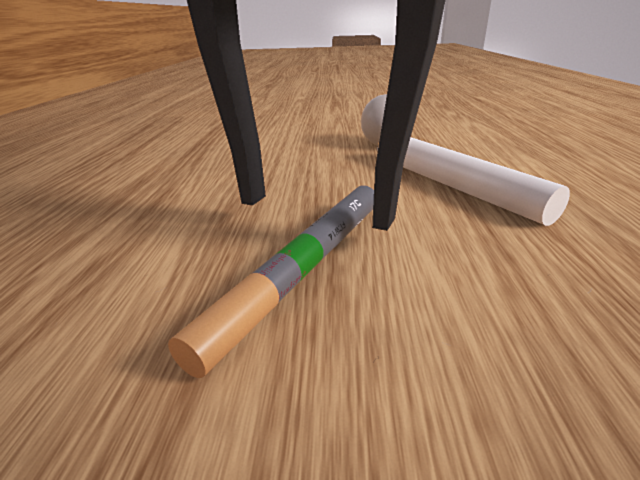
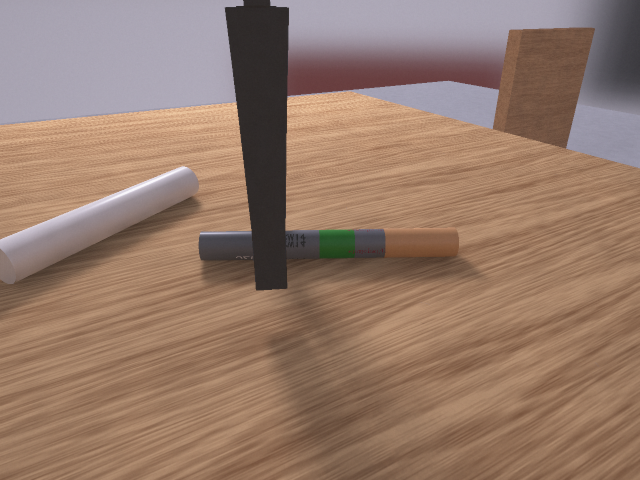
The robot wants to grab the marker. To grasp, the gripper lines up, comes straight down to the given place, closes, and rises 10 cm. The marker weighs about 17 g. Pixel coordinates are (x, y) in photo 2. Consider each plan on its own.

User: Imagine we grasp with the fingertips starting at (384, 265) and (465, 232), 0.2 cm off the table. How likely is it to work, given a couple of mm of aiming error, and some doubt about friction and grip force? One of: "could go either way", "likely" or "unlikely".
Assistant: could go either way

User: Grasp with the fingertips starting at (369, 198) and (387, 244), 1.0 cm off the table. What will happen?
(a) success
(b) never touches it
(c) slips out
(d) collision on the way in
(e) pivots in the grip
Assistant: d

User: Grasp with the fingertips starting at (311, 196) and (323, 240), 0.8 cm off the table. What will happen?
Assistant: A finger hits the marker on the way in.

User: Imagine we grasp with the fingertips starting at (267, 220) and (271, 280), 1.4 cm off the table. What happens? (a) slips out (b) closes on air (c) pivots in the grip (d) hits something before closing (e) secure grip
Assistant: a

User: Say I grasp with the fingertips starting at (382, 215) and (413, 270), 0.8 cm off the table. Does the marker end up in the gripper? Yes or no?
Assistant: Yes

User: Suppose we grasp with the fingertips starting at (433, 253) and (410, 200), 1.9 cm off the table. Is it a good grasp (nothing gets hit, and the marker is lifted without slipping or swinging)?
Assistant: No

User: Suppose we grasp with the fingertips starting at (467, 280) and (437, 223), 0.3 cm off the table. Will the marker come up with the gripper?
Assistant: Yes

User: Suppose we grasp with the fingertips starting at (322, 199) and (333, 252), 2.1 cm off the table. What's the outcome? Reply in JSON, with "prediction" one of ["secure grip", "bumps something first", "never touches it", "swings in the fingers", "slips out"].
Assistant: {"prediction": "never touches it"}

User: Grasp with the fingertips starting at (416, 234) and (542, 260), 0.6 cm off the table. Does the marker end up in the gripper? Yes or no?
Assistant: No
